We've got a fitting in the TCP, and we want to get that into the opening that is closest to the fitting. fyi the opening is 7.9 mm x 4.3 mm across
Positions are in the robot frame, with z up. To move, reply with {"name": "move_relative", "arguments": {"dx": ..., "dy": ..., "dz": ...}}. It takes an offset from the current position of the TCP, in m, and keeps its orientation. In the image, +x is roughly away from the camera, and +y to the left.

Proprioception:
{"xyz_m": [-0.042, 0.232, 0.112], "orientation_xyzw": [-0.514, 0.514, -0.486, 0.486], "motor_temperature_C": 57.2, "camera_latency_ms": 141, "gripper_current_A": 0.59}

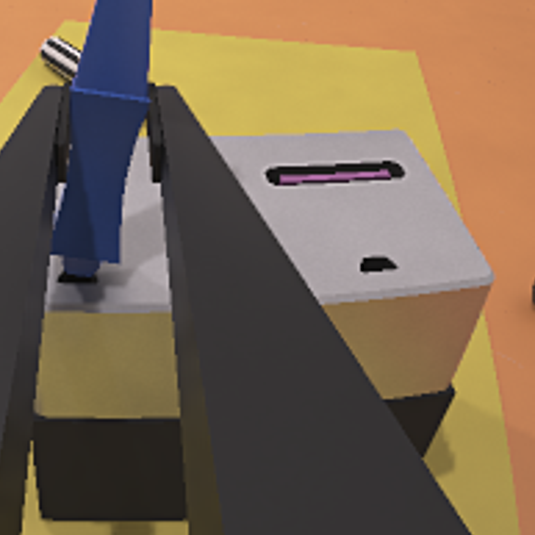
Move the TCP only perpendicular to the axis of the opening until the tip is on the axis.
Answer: {"name": "move_relative", "arguments": {"dx": 0.000, "dy": 0.000, "dz": 0.000}}
